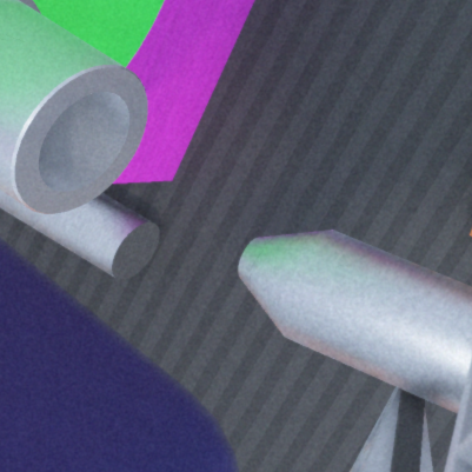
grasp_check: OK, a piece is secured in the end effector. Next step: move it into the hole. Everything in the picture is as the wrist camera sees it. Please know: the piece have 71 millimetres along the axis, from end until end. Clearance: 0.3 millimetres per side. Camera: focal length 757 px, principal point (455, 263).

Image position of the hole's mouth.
(86, 142)
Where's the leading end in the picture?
(251, 258)
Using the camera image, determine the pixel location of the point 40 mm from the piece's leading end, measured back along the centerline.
(449, 343)
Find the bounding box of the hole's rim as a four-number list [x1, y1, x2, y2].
[38, 91, 129, 191]
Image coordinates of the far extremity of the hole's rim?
(114, 160)
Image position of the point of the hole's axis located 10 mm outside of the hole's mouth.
(127, 169)
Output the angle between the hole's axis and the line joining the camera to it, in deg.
56°
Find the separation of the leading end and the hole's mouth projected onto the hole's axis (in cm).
4.05 cm
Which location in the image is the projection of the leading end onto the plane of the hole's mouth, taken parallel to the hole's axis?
(81, 147)
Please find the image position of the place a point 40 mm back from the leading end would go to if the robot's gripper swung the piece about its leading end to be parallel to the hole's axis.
(433, 377)
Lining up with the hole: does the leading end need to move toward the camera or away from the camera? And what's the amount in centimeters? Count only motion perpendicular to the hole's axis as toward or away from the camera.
away, 0.05 cm
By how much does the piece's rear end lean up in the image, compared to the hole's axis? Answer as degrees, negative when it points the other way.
9
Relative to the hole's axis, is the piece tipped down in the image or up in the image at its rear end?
up
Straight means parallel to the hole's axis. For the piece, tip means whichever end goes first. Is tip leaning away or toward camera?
away
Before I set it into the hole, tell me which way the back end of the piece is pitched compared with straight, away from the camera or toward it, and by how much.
Toward the camera by 4°
